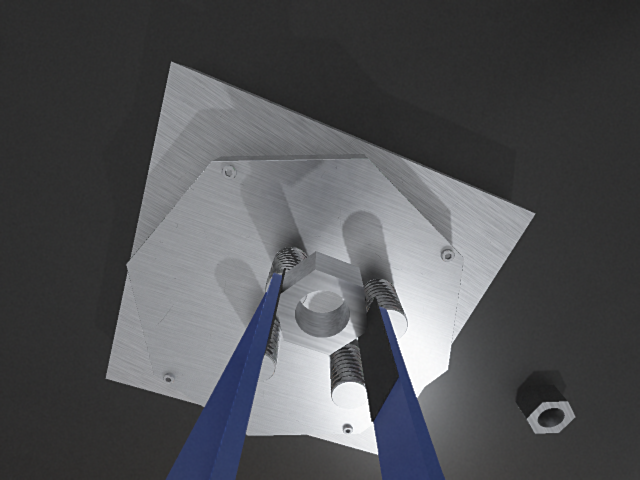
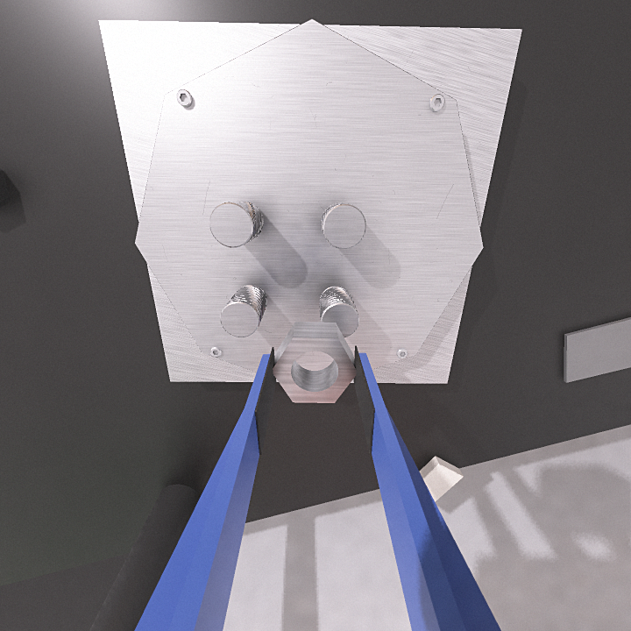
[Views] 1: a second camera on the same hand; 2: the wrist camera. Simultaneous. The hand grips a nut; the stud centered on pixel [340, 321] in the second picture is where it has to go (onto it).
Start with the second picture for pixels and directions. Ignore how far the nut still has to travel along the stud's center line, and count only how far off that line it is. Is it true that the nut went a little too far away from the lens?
Yes
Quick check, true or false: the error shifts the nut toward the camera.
False
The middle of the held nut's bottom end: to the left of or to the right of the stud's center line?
left
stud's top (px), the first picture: (286, 292)
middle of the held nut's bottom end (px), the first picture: (322, 291)
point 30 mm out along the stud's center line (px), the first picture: (278, 332)
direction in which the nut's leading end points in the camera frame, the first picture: [-0.01, -0.37, 0.93]
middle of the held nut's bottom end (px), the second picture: (314, 352)
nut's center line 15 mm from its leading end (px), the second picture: (314, 369)
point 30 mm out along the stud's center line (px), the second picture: (346, 350)
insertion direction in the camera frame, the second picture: [-0.01, -0.37, 0.93]
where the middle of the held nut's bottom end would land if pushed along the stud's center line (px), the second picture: (314, 342)
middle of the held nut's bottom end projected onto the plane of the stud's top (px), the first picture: (322, 279)
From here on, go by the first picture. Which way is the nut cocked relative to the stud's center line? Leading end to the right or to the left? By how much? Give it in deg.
0°
